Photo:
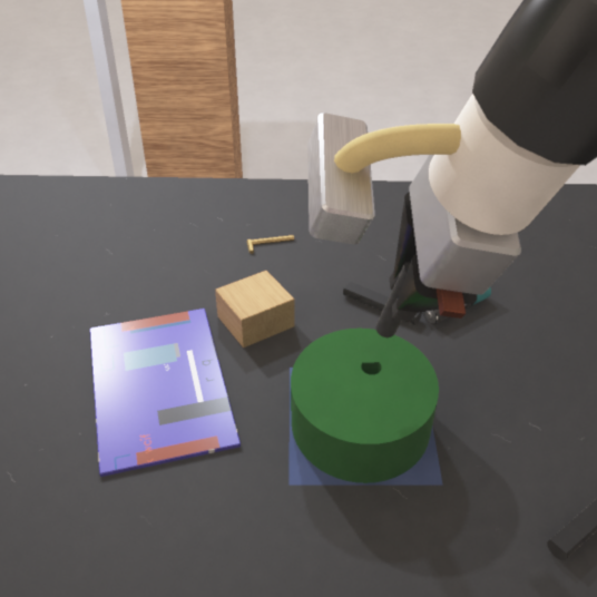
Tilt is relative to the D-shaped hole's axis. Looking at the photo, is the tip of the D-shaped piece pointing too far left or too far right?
It's pointing too far left.
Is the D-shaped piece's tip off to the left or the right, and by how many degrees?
The left, 11°
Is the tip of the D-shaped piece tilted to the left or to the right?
The tip is tilted to the left.
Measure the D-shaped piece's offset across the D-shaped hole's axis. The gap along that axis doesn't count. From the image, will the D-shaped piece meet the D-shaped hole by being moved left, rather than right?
Yes
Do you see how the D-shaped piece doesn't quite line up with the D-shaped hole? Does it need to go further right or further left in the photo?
It needs to go further left.
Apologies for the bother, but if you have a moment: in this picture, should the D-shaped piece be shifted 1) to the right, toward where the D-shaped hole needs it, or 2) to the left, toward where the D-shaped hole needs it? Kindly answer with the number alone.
2
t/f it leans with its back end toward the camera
true
